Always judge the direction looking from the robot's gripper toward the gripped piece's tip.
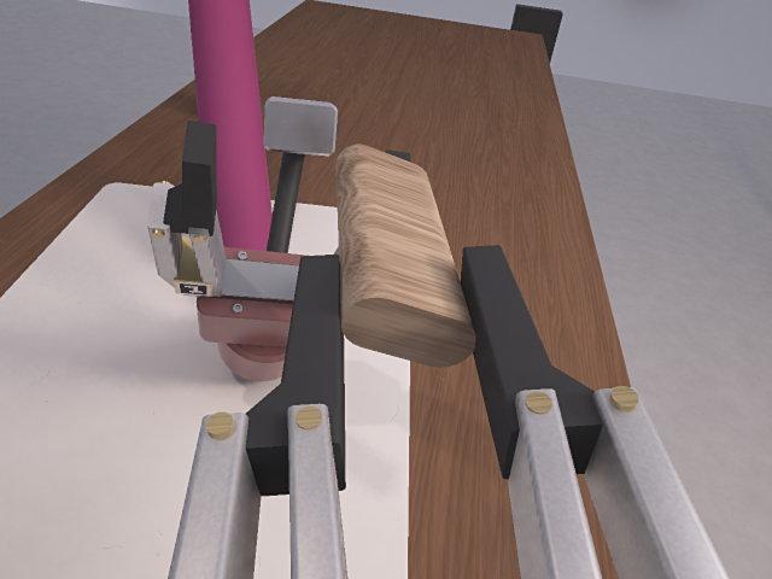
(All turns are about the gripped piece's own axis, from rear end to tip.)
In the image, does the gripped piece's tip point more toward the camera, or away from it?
Away
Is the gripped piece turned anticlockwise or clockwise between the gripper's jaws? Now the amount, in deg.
25.8° clockwise
